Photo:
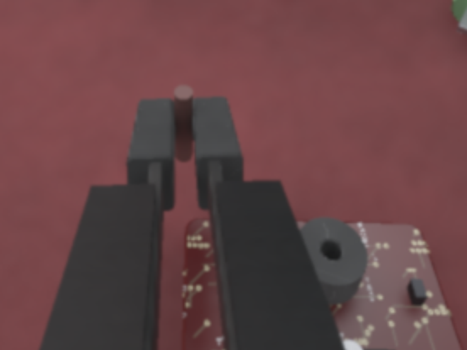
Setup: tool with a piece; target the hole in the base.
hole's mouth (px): [331, 249]
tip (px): [183, 155]
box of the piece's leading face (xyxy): [175, 148, 192, 162]
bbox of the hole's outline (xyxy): [321, 239, 341, 259]
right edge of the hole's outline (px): [341, 251]
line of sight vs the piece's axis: 37°
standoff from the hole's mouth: 6.8 mm
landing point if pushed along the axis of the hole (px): [184, 168]

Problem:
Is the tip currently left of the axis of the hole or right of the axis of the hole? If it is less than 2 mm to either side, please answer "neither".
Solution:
left

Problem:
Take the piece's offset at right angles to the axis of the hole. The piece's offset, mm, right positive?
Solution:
-45.0 mm

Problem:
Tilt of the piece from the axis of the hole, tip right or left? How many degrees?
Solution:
0°

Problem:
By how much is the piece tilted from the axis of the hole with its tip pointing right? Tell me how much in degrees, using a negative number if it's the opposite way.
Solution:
0

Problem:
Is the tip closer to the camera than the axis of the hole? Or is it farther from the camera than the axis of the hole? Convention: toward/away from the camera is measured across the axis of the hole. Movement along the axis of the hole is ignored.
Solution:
farther

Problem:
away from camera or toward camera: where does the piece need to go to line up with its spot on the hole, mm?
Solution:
toward camera, 17.8 mm
